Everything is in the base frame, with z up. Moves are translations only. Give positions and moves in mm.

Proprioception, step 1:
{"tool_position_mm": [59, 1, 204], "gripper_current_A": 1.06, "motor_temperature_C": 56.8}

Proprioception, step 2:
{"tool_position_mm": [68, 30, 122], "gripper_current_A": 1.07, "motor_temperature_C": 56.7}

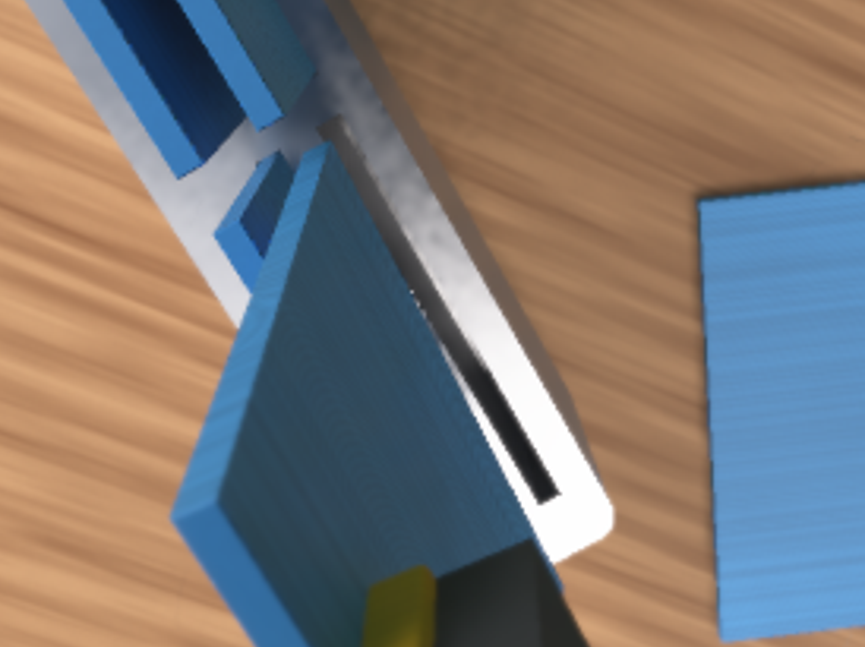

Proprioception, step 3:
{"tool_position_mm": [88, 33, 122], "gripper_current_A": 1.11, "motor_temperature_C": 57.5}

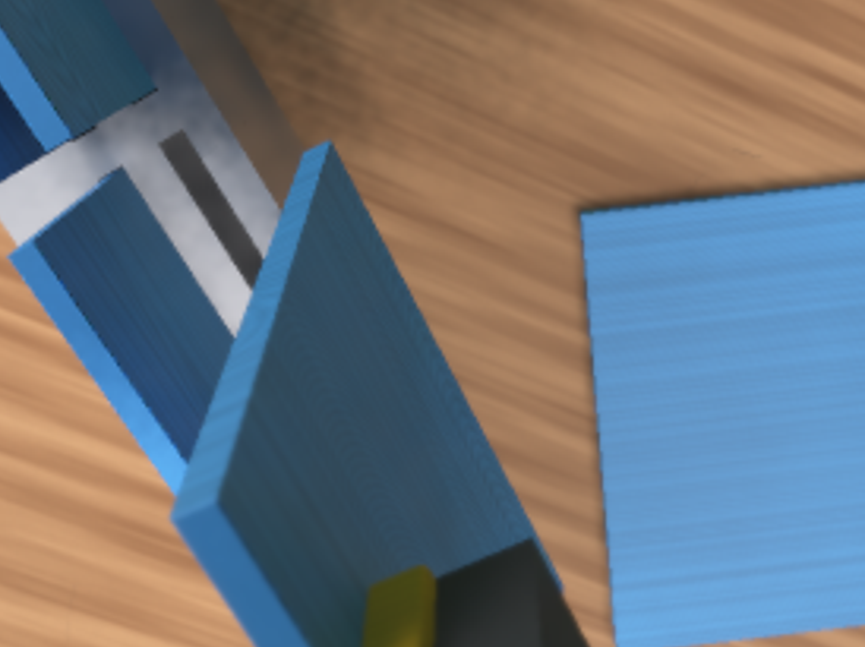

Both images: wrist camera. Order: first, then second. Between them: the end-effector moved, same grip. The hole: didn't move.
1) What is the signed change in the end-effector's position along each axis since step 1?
[29, 32, -82]
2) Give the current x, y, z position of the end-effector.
[88, 33, 122]
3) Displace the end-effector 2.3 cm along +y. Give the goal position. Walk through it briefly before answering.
Now at [88, 33, 122]
Move by [0, 23, 0]
x: 88 + 0 = 88
y: 33 + 23 = 56
z: 122 + 0 = 122
=> [88, 56, 122]
